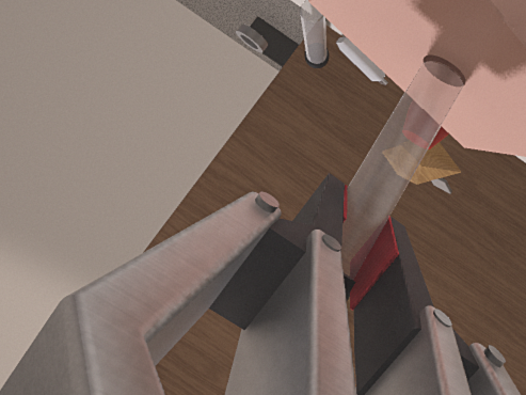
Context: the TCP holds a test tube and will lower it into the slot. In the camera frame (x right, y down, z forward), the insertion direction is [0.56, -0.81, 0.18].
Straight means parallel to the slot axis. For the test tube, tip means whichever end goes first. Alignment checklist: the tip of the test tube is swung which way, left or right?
left
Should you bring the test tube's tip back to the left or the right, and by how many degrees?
The right, 3.2°
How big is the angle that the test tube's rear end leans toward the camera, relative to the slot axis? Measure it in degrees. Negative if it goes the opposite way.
1.2
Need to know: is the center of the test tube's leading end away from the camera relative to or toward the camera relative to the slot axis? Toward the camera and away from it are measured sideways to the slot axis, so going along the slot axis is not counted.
Toward
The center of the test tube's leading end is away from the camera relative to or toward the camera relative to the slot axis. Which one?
Toward
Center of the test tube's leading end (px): (443, 74)
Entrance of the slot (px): (444, 71)
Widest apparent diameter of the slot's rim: 49 px
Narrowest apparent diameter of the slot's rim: 21 px
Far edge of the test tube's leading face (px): (438, 81)
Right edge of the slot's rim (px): (464, 84)
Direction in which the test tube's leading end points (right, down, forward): [0.51, -0.84, 0.20]
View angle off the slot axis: 66.0°
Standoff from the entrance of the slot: 0.0020 m
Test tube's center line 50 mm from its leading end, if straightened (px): (361, 196)
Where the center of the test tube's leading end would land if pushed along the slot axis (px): (446, 69)
